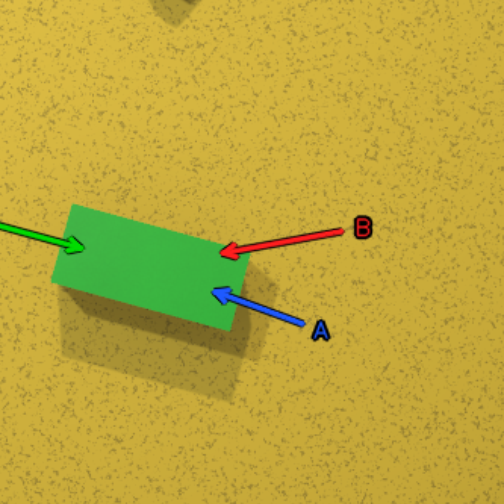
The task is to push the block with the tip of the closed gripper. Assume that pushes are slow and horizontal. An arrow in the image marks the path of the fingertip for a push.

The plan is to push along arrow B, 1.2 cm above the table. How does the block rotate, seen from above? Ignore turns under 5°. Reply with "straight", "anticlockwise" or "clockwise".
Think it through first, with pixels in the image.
The push goes from [341, 231] to [223, 253].
In the image, it goes mostly left.
The center of mass is at [149, 267].
The push's line passes through the center of mass.
Pushing left, through the center of mass, slides it with almost no turn.
Answer: straight
